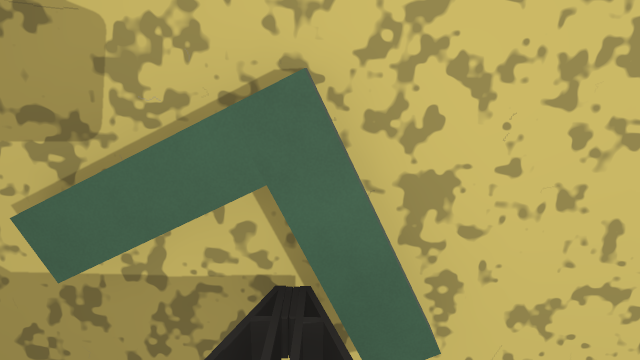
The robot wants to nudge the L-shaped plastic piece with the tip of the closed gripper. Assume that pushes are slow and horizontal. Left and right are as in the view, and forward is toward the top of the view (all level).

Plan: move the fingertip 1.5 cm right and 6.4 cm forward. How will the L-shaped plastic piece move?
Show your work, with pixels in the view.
The push goes from [293, 304] to [339, 119].
In the view, it goes mostly up.
The center of mass is at [259, 215].
The push's line passes right of the center of mass.
Pushing up, right of the center of mass, turns it counterclockwise.
Answer: It slides, and turns counterclockwise by about 45° (seen from above).

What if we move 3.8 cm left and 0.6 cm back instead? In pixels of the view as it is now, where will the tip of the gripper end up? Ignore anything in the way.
[183, 317]

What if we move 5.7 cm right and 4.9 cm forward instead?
[473, 167]

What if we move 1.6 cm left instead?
[248, 304]
